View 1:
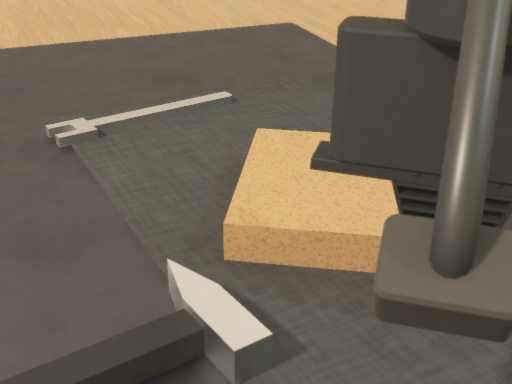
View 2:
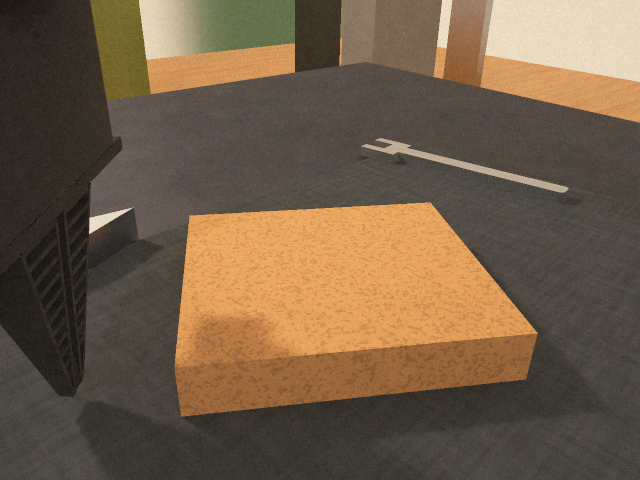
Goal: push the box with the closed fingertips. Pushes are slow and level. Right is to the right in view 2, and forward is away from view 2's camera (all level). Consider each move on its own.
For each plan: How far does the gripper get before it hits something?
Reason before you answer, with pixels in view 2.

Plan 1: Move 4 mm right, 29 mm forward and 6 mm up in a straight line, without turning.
Path of the gripper's tip: (72, 386) to (104, 328)
Height above the table: 7 mm to 14 mm
Nothing is in the way.
Answer: All the way

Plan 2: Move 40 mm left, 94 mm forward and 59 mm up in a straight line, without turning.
Path of the gripper's tip: (72, 386) to (41, 157)
Height above the table: 7 mm to 66 mm
Nothing is in the way.
Answer: All the way

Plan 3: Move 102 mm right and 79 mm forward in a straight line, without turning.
Path of the gripper's tip: (72, 386) to (331, 280)
Height above the table: 7 mm to 7 mm
After 40 mm, a finger hits the box at (181, 300).
Answer: About 40 mm

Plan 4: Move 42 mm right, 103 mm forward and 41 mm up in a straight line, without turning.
Path of the gripper's tip: (72, 386) to (218, 187)
Height above the table: 7 mm to 48 mm
Nothing is in the way.
Answer: All the way
